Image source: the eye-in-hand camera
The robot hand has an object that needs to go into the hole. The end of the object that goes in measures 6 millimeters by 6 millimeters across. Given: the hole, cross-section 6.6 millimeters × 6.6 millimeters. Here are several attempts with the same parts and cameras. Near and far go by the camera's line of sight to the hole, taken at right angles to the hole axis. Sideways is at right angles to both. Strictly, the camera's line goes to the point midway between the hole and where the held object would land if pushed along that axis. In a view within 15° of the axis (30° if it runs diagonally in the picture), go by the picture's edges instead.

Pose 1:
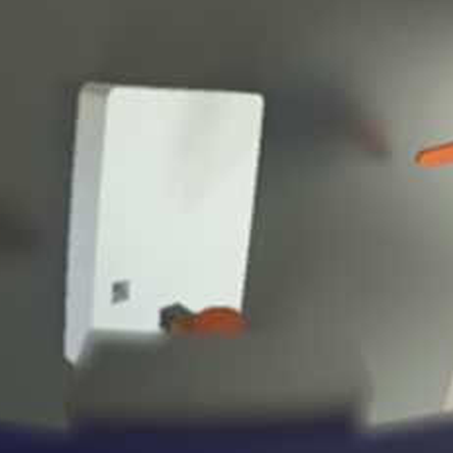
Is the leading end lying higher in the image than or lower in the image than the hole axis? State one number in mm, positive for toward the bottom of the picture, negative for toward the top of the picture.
0

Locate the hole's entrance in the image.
(121, 291)

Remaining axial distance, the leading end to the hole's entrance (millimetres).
18 mm

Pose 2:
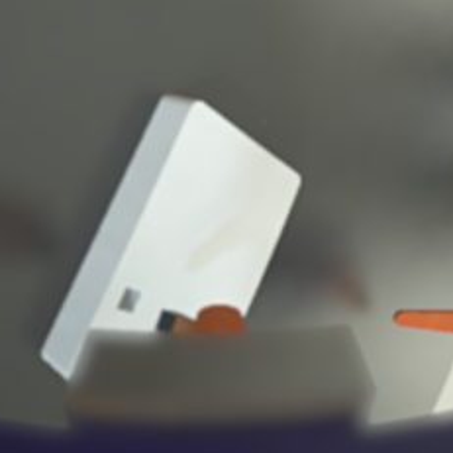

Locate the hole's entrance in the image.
(130, 300)

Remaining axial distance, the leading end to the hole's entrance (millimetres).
12 mm

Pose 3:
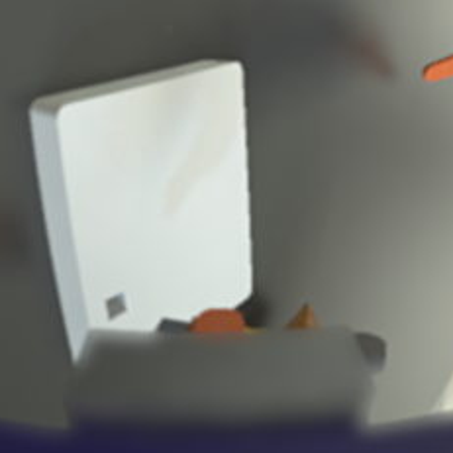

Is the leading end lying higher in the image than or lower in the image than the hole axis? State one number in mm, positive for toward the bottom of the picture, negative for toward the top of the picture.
1

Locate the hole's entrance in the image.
(117, 305)

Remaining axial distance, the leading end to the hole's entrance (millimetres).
17 mm

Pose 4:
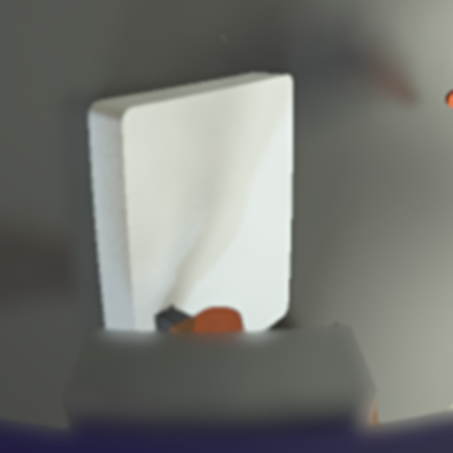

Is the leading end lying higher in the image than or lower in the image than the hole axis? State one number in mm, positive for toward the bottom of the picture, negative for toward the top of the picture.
0

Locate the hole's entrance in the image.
(164, 319)

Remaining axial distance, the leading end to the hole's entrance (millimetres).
0 mm

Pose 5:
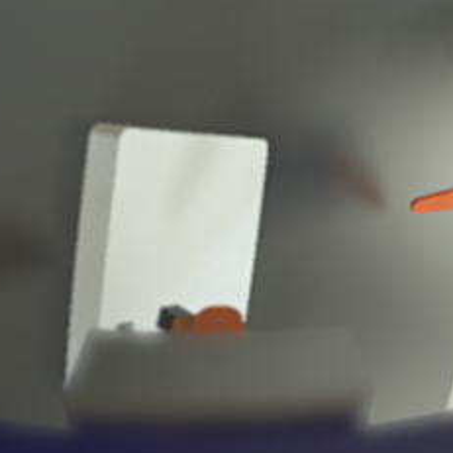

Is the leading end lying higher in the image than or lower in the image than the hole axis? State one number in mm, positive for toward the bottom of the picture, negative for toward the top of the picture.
-9

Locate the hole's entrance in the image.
(125, 332)

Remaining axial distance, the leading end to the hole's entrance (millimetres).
13 mm

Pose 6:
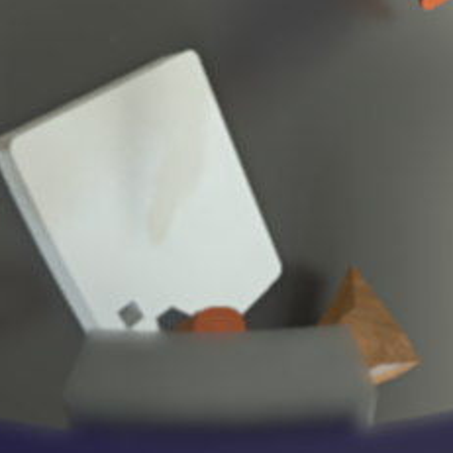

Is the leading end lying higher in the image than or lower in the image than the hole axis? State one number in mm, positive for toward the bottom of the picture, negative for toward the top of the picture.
-1

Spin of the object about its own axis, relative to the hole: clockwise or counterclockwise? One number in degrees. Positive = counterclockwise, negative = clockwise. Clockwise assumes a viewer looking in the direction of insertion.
-6

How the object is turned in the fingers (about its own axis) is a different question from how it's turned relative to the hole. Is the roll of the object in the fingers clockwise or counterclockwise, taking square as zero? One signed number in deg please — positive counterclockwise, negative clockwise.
10

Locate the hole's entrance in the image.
(131, 314)

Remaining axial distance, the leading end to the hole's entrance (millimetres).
12 mm

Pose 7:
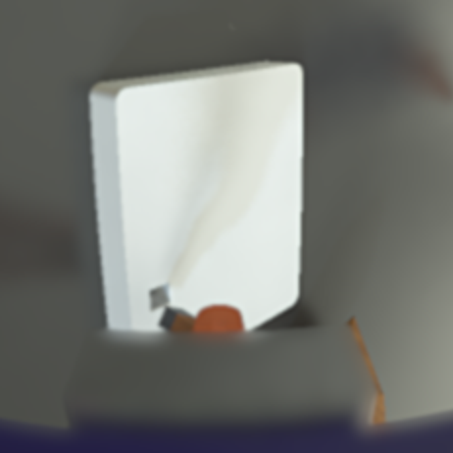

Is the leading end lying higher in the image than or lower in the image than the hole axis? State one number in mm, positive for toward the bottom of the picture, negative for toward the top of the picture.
3

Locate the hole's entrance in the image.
(160, 296)

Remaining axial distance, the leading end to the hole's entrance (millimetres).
5 mm
